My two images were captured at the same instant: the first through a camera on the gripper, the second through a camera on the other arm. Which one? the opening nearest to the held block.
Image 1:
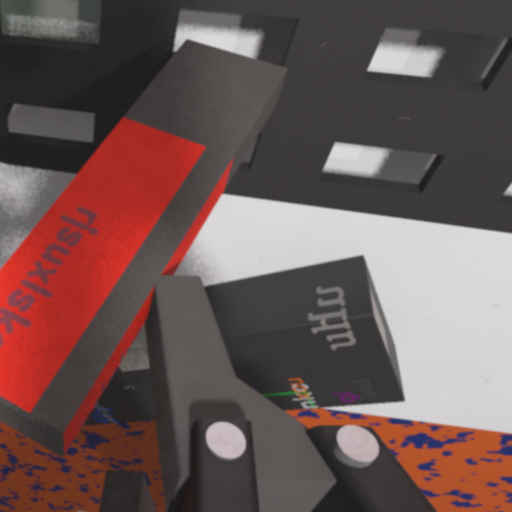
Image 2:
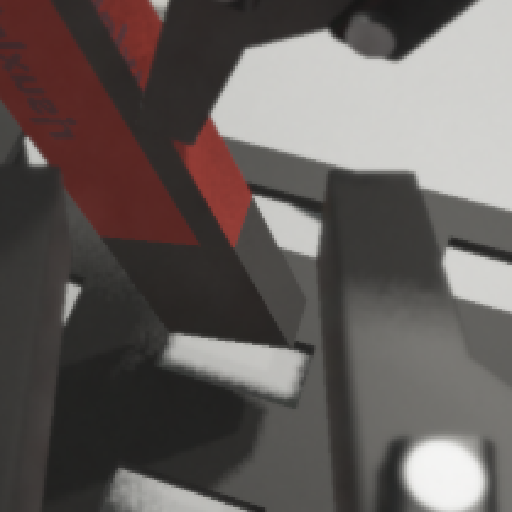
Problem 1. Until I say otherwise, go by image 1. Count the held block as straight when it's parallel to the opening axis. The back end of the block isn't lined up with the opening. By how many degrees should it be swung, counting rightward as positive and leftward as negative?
+20°
